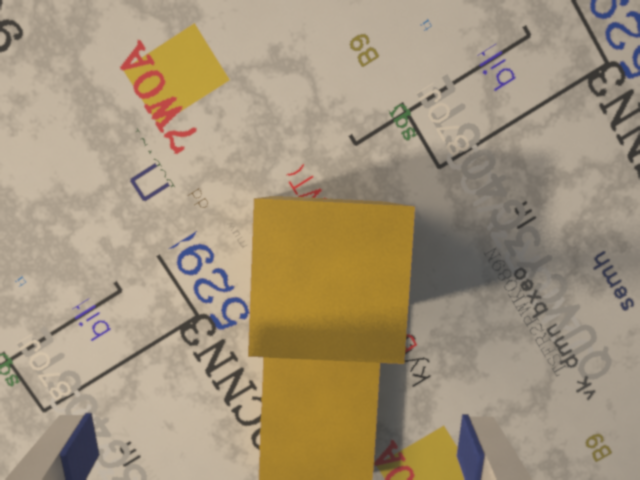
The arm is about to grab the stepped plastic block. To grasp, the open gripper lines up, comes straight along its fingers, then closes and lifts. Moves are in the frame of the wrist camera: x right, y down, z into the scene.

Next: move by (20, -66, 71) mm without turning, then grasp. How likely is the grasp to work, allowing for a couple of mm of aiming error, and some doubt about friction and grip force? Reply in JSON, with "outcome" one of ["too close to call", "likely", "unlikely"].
{"outcome": "likely"}
